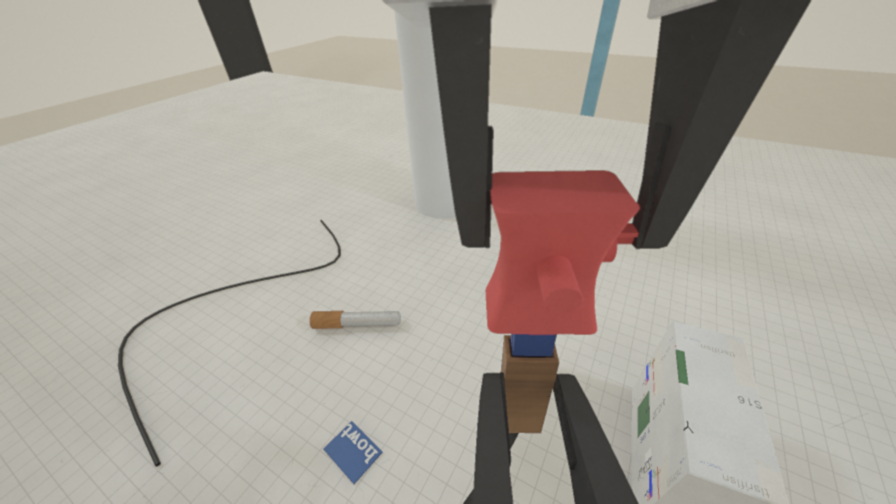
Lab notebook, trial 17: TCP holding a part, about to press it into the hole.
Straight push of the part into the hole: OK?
Yes. It's lined up and straight, so guide it straight in.
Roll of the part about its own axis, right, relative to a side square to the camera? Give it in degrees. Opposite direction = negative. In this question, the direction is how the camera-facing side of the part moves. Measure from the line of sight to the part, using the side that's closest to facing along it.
+16
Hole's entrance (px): (530, 347)
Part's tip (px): (530, 347)
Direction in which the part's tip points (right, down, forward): [0.04, 0.79, 0.62]
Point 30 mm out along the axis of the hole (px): (542, 277)
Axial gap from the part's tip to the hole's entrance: 0.2 mm
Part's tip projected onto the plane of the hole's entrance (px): (530, 348)
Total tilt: 0 deg
